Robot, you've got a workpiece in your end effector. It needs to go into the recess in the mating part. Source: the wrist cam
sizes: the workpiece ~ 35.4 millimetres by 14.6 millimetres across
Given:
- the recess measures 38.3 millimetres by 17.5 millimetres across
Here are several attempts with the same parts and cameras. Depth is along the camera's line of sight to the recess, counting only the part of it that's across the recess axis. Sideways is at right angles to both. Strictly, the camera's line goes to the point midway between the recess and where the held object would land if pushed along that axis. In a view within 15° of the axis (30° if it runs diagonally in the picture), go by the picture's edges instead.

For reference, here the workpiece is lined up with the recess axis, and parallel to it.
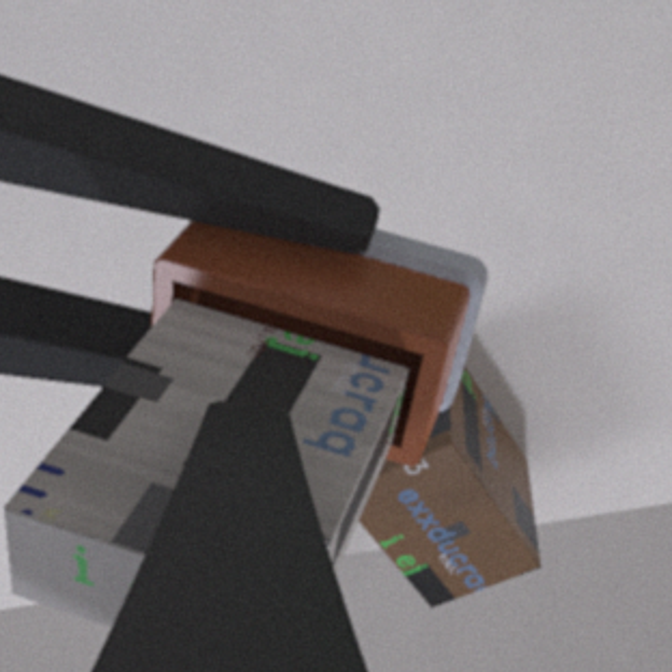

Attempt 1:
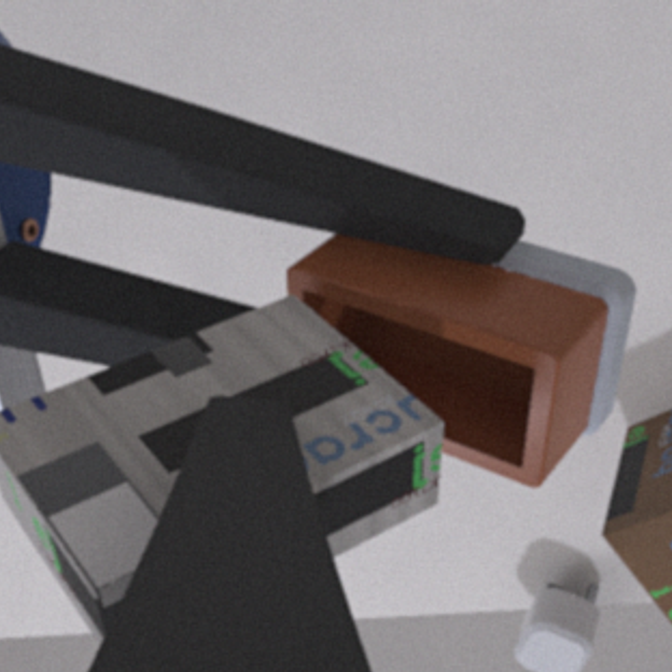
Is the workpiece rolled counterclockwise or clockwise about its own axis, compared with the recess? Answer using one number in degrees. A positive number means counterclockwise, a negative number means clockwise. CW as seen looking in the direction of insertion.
-2

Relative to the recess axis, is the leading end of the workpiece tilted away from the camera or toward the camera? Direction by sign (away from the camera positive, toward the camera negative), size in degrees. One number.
-15

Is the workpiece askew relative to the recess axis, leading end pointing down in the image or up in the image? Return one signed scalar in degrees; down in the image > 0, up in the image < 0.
16

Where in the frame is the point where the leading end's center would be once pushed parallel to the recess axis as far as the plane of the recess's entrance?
(398, 363)
